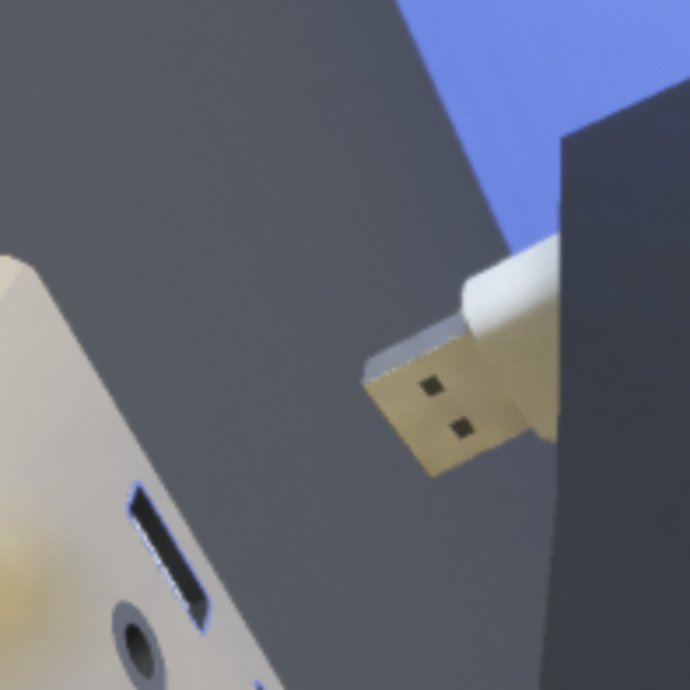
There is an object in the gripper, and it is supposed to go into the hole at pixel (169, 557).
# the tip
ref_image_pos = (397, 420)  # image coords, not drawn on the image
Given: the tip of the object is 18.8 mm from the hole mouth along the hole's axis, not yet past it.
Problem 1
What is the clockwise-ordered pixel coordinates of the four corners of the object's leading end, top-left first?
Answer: (364, 359), (432, 452), (430, 480), (360, 386)

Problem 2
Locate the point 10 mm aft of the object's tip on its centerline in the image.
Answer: (487, 373)

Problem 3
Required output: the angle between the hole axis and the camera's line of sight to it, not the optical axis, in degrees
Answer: 69°

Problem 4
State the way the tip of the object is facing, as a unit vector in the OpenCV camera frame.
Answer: [-0.85, 0.47, 0.25]

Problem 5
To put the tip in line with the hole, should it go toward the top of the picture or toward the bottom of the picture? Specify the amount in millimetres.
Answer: Down, 2.6 mm

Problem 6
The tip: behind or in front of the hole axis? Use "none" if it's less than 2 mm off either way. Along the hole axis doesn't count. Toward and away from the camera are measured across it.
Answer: Behind

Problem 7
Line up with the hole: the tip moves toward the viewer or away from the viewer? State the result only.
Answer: Toward

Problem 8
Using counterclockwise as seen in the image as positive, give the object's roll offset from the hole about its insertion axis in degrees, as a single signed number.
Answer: 7

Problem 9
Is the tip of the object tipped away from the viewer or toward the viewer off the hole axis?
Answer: Away

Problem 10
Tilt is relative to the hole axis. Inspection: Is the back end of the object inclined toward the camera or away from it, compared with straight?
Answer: The back end is inclined 7° toward the camera.

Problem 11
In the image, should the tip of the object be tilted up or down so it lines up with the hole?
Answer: up

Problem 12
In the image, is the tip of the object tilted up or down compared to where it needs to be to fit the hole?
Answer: down
